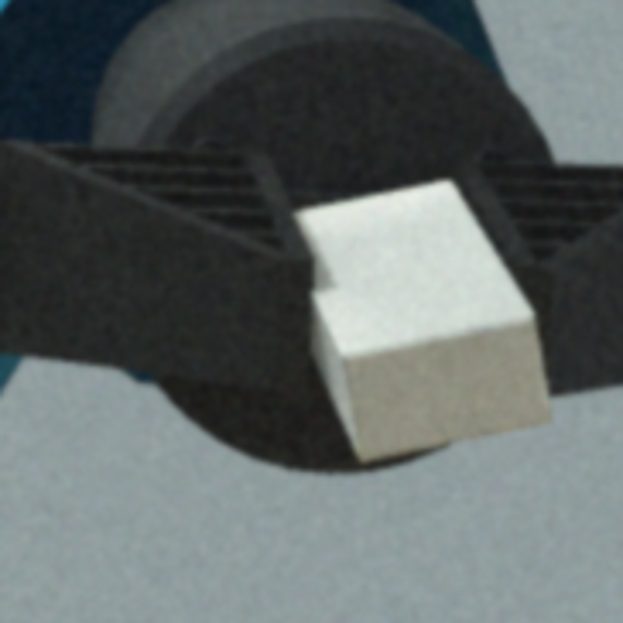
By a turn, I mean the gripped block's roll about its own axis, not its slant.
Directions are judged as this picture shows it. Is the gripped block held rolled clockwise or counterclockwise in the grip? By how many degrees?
counterclockwise, 14°
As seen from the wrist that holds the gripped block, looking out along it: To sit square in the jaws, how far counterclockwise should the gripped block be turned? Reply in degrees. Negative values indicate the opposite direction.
+14
